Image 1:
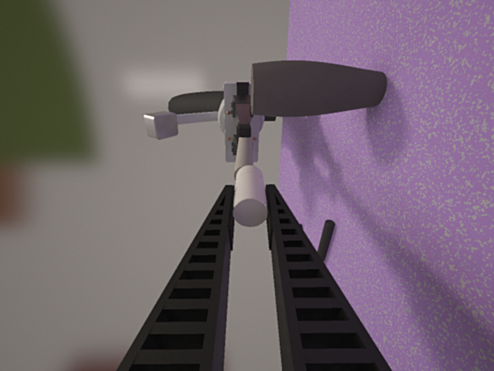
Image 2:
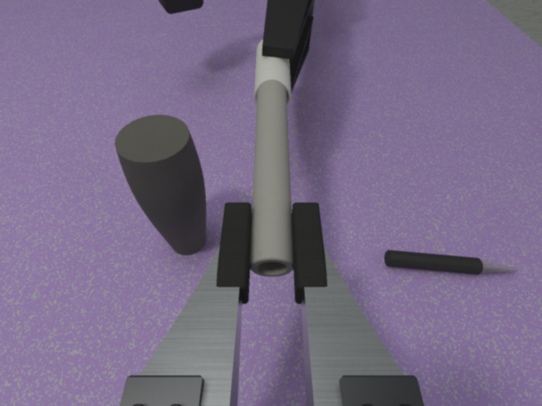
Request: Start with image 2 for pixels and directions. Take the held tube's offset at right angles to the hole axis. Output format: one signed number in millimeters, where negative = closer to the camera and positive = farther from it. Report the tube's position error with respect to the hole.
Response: -4
